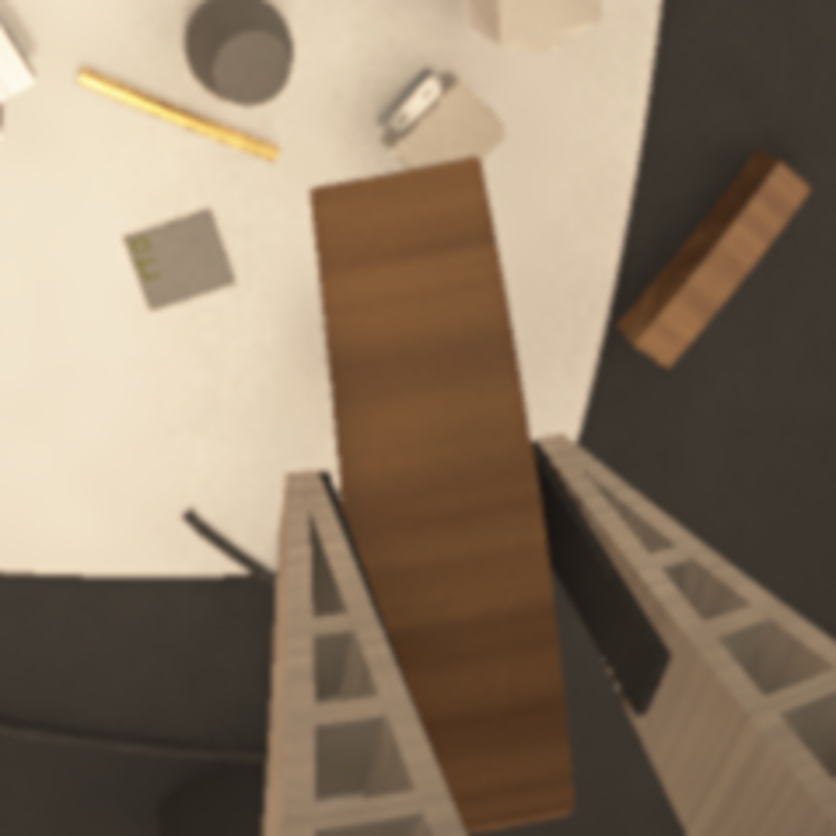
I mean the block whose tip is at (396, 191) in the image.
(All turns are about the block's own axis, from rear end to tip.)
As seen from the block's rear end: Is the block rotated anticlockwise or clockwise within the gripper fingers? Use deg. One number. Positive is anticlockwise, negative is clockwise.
17

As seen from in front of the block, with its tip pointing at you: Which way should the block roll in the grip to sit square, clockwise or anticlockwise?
anticlockwise

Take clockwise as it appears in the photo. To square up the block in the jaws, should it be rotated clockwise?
yes

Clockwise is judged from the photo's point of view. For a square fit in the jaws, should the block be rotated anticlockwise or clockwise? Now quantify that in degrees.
clockwise, 17°
